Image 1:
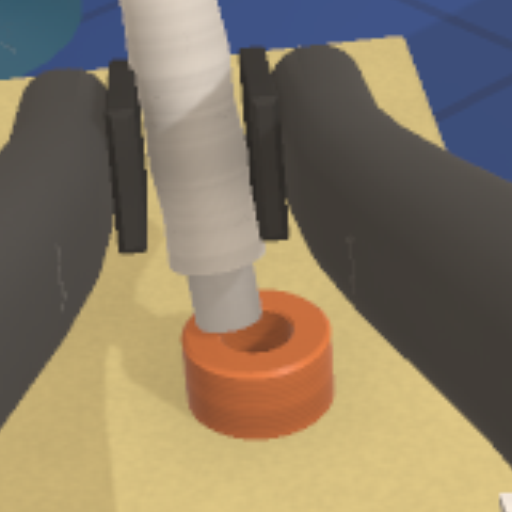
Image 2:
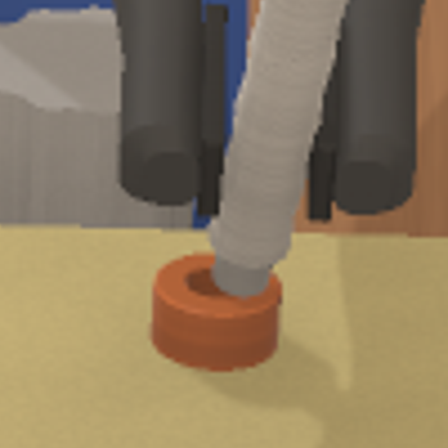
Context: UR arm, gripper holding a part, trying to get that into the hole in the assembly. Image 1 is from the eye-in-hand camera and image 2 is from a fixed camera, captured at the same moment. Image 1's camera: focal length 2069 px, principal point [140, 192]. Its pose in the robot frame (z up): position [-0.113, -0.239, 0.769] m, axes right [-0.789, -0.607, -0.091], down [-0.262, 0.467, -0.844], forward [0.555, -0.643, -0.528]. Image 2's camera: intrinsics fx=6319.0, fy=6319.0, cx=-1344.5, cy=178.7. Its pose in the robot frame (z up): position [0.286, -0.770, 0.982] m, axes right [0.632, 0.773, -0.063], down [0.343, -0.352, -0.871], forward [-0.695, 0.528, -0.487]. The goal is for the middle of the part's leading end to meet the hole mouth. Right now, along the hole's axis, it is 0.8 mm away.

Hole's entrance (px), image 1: [255, 329]
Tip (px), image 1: [229, 320]
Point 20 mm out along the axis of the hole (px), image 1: [239, 109]
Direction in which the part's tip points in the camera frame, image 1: [0.19, 0.94, 0.28]
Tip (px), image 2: [240, 277]
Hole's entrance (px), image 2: [218, 281]
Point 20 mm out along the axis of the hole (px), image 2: [230, 96]
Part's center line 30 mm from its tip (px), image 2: [292, 49]
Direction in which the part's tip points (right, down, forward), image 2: [0.02, 0.70, 0.71]
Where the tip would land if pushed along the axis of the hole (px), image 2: [239, 285]
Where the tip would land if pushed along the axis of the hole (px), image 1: [230, 328]
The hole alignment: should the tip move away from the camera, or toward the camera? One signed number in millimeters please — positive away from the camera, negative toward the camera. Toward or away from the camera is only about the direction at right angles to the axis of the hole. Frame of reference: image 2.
0.3
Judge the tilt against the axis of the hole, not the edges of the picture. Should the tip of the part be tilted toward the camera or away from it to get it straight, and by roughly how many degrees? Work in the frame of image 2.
Toward the camera, 15°
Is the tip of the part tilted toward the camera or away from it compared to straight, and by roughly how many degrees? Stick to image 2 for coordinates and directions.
Away from the camera, 15°
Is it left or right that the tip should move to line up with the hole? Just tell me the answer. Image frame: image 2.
Left
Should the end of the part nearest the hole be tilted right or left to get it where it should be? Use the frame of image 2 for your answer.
right
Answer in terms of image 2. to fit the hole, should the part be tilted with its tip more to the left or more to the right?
right
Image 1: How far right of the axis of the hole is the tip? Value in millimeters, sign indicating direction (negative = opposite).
-2.0
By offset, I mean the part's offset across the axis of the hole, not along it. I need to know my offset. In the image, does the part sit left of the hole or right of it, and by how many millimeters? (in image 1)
Left of it, 2.0 mm
